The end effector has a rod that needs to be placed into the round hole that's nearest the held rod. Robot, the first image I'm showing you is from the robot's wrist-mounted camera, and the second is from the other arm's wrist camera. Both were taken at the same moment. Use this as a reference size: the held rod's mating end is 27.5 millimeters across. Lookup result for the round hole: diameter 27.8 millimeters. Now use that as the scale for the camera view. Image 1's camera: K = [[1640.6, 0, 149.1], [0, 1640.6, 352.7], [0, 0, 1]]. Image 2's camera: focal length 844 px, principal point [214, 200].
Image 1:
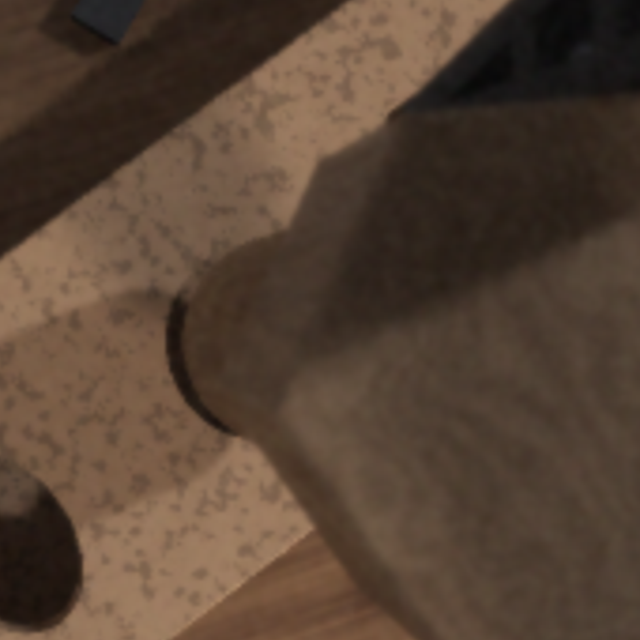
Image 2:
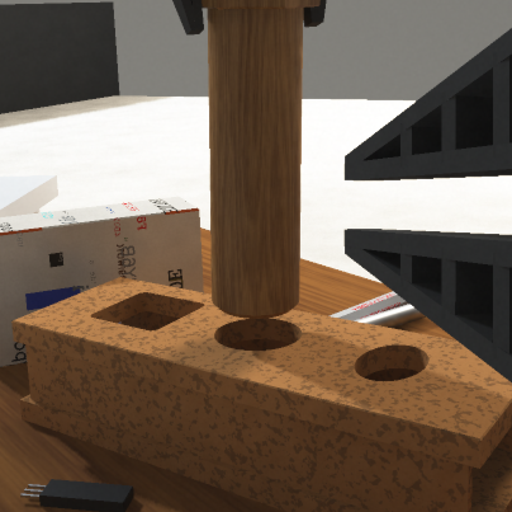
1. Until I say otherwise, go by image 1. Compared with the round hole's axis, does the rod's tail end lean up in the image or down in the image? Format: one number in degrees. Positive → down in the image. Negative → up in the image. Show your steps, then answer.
Tip at [286, 340]
50 mm back along its center line: [356, 349]
If it were straight, that would be at [380, 339]
The difference has a component of 10.0 px down in the image
At about 9.92 px/mm, that's 10.0 / 9.92 = 1.0 mm
Its tail end leans asin(1.0 / 50) = 1° that way, so its tip points up in the image
=> 1
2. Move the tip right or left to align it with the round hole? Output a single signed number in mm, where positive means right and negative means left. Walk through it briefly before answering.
Tip at [286, 340], round hole at [265, 340]
Gap along the axis ≈ 9.5 mm
Pushed straight in, it lands at [273, 340]
Its miss has a component of 7.2 px right
Scale that way ≈ 7.21 px/mm
Offset = 7.2 / 7.21 = 1.0 mm
=> -1.0
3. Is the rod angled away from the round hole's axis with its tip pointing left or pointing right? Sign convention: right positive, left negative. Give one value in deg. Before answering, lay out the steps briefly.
Tip at [286, 340]
50 mm back along its center line: [356, 349]
If it were straight, that would be at [380, 339]
The difference has a component of 23.1 px left
At about 9.73 px/mm, that's 23.1 / 9.73 = 2.4 mm
Its tail end leans asin(2.4 / 50) = 3° that way, so its tip points right
=> 3
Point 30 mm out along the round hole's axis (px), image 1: [310, 340]
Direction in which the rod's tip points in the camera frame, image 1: [-0.06, -0.03, 1.00]
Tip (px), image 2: [255, 304]
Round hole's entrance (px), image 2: [257, 333]
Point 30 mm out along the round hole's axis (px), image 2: [254, 241]
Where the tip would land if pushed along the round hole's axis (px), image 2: [256, 332]
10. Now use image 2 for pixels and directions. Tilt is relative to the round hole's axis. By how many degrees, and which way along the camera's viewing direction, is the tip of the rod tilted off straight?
2° away from the camera
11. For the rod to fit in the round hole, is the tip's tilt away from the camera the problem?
Yes
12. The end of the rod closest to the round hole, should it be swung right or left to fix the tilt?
It should be swung right.
